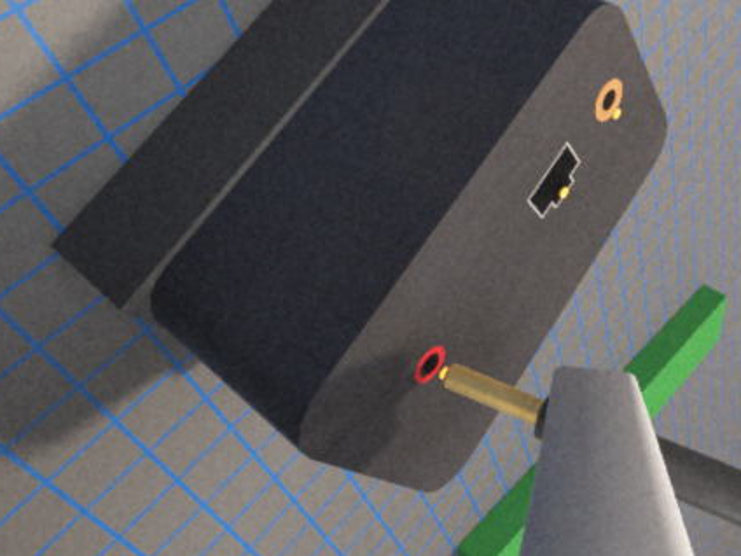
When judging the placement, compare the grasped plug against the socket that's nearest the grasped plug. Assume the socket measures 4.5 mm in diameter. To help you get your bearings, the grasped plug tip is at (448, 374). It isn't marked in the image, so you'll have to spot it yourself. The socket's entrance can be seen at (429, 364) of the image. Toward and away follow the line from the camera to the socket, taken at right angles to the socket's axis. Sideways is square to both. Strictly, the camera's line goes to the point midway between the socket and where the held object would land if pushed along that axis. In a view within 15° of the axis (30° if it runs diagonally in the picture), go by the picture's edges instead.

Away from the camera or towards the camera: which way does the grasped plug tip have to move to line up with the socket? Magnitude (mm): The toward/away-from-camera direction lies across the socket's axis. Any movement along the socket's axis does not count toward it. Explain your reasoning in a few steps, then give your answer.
Tip at (448, 374), socket at (429, 364)
Gap along the axis ≈ 3.6 mm
Pushed straight in, it lands at (432, 363)
Its miss has a component of 1.6 px away from the camera
Scale that way ≈ 2.98 px/mm
Offset = 1.6 / 2.98 = 0.5 mm
So: 0.5 mm towards
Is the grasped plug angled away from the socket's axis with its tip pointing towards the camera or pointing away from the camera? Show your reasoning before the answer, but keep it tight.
If it were straight, the grasped plug would be seen about 61° from end-on
It's seen about 68° from end-on
Its rear end leans 68 - 61 = 7° away from the camera, so its tip points towards the camera
So: Towards
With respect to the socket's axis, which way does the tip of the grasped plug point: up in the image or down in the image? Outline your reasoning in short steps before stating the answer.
Tip at (448, 374)
30 mm back along its center line: (613, 444)
If it were straight, that would be at (591, 479)
The difference has a component of 41.8 px up in the image
At about 7.14 px/mm, that's 41.8 / 7.14 = 5.9 mm
Its rear end leans asin(5.9 / 30) = 11° that way, so its tip points down in the image
So: Down
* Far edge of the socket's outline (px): (435, 368)
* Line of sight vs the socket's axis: 60°
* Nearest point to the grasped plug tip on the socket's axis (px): (445, 375)
